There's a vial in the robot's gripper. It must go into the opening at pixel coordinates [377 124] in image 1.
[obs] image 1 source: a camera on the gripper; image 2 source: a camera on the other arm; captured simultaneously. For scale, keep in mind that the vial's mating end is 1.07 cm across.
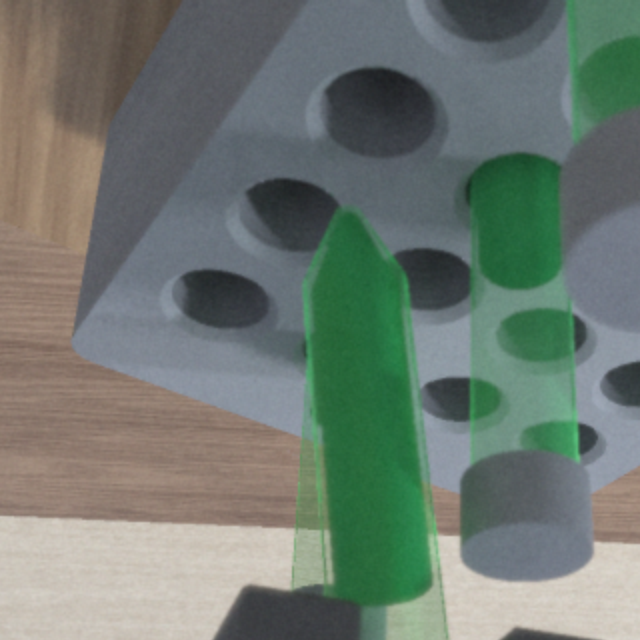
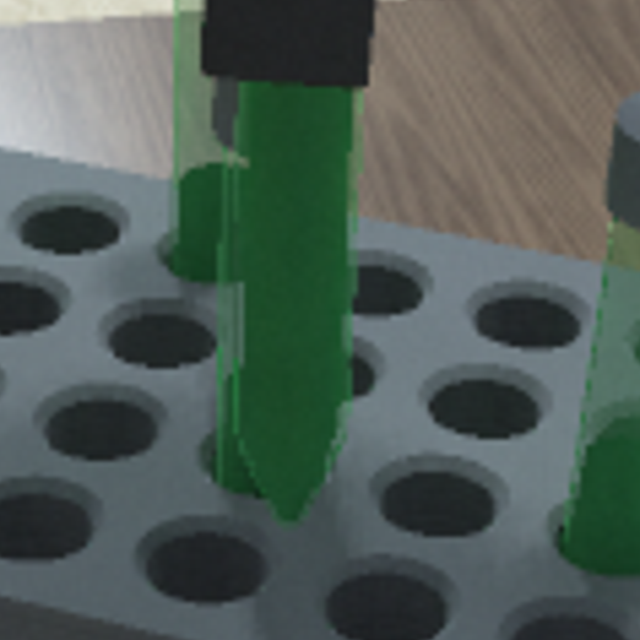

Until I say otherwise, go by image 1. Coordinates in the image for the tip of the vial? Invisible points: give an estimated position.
(348, 213)

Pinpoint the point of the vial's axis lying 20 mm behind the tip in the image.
(363, 371)

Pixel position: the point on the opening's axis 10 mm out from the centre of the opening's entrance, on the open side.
(374, 199)

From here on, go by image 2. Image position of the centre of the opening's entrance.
(207, 558)

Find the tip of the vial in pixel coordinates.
(288, 521)

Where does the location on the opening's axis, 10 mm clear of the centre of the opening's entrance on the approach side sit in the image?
(209, 473)

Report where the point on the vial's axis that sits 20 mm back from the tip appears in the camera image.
(293, 326)

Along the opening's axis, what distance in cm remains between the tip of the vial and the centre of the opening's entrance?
0.54 cm

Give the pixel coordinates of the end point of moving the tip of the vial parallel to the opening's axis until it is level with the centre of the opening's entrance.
(285, 567)

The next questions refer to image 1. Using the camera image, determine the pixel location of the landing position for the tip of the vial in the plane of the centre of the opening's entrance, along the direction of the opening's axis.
(350, 174)

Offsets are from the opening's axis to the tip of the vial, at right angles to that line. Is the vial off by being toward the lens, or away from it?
Away from the lens, 7.4 mm.

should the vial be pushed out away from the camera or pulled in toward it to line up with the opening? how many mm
pulled in toward the camera, 7.4 mm

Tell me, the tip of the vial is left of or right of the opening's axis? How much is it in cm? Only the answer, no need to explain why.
0.26 cm left

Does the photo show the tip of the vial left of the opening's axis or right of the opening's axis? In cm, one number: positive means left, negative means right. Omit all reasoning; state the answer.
0.26

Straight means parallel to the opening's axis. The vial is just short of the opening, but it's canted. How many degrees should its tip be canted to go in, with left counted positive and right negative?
-7°

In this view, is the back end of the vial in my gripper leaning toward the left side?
No

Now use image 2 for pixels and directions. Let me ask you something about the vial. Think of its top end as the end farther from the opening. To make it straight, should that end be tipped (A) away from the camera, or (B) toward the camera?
B

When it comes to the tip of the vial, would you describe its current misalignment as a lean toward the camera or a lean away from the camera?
Toward
